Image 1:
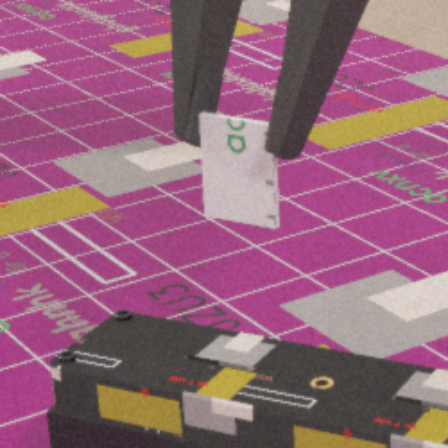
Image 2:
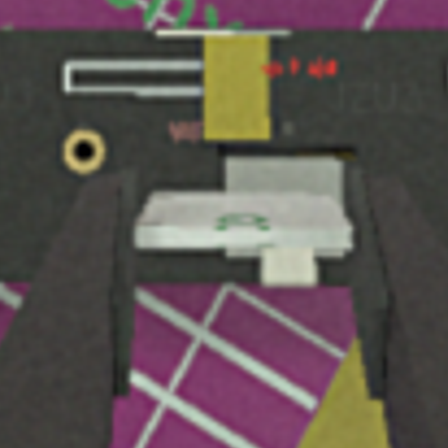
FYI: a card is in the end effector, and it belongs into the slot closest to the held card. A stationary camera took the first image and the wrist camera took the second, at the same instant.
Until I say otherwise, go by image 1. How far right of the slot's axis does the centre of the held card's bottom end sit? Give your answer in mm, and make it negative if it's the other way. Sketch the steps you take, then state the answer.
Leading end at [241, 221], slot at [218, 362]
Gap along the axis ≈ 47.3 mm
Pushed straight in, it lands at [251, 364]
Its miss has a component of 32.5 px right
Scale that way ≈ 3.28 px/mm
Offset = 32.5 / 3.28 = 9.9 mm
So: +9.9

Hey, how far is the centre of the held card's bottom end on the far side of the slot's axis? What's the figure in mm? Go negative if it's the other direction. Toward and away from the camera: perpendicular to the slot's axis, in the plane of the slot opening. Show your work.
Leading end at [241, 221], slot at [218, 362]
Gap along the axis ≈ 47.3 mm
Pushed straight in, it lands at [251, 364]
Its miss has a component of 4.5 px towards the camera
Scale that way ≈ 1.49 px/mm
Offset = 4.5 / 1.49 = 3.0 mm
So: -3.0
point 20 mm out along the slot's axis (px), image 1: [214, 303]
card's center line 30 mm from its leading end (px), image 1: [237, 125]
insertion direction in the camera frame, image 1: [0.03, 0.92, 0.40]
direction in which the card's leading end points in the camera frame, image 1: [0.01, 0.91, 0.41]
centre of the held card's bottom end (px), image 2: [241, 201]
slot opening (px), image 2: [288, 152]
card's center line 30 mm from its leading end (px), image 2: [243, 235]
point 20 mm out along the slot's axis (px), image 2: [298, 163]
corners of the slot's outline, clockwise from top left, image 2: [218, 144], [359, 145], [359, 159], [218, 159]
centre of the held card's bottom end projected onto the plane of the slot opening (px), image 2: [230, 167]
